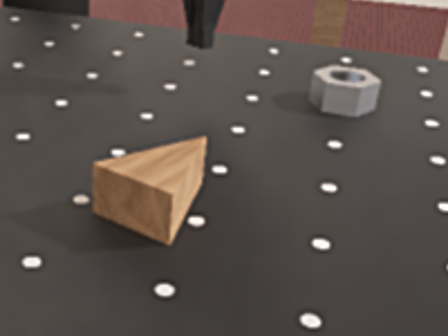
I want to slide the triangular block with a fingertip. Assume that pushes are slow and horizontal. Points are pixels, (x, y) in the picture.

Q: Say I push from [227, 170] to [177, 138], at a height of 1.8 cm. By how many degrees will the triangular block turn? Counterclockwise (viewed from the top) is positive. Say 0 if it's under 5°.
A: 23
